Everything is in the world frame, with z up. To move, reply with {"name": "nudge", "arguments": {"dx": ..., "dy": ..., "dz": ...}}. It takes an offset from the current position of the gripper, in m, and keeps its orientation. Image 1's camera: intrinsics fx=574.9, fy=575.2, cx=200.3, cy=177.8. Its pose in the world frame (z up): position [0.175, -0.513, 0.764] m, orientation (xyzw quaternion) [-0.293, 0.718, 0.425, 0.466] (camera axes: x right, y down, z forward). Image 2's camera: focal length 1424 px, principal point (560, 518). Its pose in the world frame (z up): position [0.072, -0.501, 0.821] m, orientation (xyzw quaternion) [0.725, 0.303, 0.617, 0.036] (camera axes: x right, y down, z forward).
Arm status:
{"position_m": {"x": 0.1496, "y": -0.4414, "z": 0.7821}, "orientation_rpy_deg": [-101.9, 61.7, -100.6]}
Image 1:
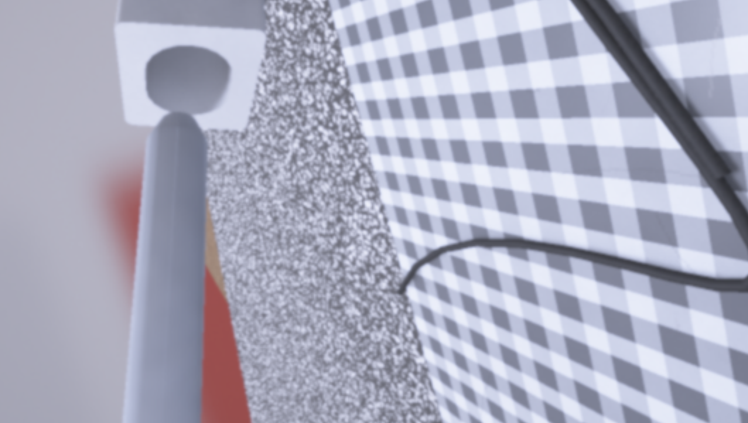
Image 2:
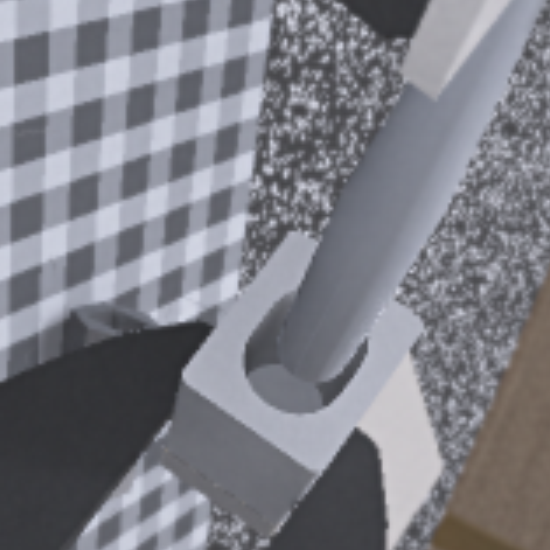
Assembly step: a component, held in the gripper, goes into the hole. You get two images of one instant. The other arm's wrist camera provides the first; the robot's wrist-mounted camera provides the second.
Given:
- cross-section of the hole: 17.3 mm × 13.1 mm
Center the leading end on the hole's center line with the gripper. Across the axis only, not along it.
{"name": "nudge", "arguments": {"dx": -0.0004, "dy": 0.0018, "dz": -0.0009}}

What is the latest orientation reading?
[-101.9, 61.7, -100.6]
